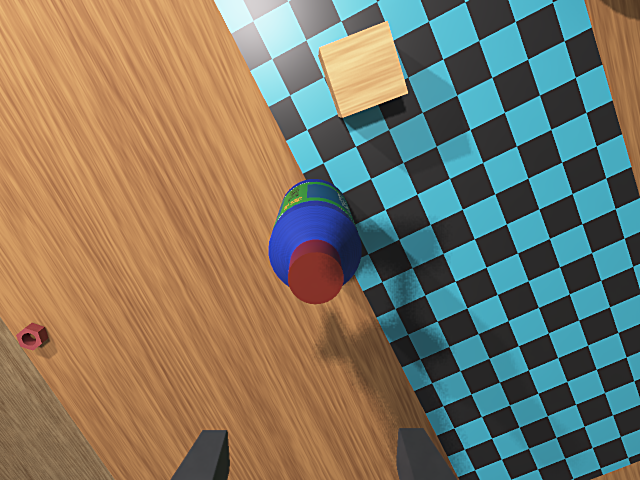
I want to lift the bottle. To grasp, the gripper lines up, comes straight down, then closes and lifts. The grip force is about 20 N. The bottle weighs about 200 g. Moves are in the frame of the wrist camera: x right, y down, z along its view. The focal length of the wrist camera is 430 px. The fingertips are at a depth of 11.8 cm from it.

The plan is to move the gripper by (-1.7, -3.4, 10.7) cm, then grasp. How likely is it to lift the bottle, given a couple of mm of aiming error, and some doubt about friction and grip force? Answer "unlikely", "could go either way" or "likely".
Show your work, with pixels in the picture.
Open fingertips: (240, 282) and (328, 282)
Their height above the table: 13.7 cm
Way in: a finger hits the bottle at (339, 278).
Answer: unlikely

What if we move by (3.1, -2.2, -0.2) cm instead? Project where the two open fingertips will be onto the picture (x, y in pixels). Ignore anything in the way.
(344, 369) and (515, 368)

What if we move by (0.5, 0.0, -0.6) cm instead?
(241, 460) and (419, 458)

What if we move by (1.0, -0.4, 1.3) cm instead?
(269, 414) and (420, 413)

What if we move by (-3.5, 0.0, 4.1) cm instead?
(157, 393) and (283, 392)

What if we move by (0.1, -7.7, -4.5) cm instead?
(178, 117) and (450, 117)
